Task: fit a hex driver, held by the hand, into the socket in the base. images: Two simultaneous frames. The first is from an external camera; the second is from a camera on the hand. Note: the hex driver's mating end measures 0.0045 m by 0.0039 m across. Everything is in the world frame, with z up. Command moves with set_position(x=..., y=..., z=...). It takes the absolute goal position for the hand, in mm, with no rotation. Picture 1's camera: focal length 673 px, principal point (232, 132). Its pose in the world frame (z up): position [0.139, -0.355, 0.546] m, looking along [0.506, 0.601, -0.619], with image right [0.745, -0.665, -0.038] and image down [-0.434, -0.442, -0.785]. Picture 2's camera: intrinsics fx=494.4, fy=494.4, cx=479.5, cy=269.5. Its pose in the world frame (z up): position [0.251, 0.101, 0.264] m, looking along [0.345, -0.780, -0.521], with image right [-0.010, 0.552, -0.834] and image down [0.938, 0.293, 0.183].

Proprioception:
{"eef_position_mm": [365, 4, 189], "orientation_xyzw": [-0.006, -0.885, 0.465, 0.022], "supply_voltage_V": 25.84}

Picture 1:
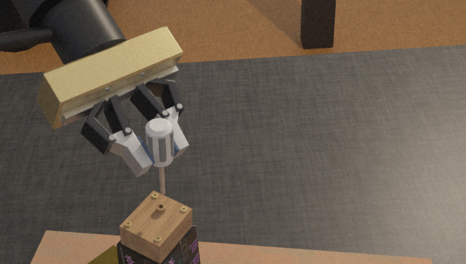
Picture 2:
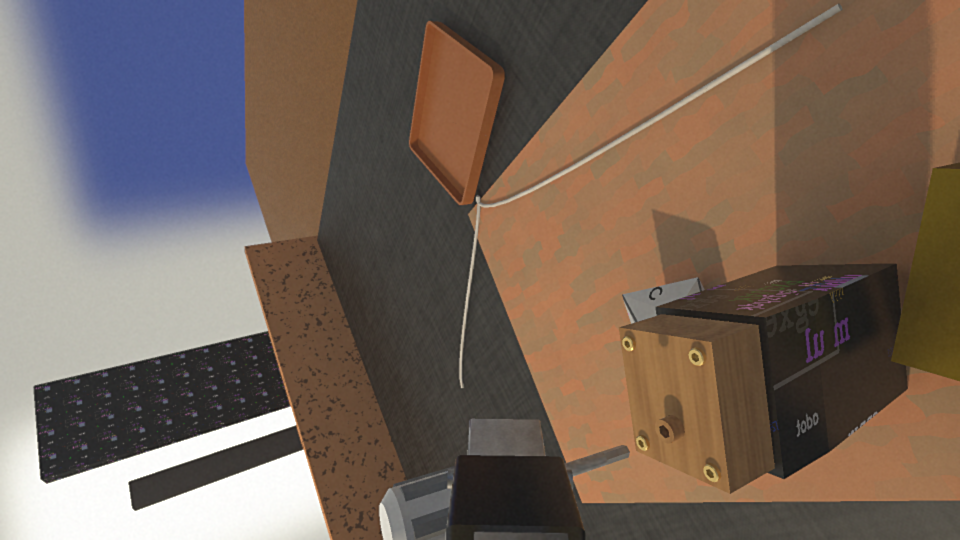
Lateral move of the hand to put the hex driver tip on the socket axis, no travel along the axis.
set_position(x=363, y=5, z=189)

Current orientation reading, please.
[-0.006, -0.885, 0.465, 0.022]
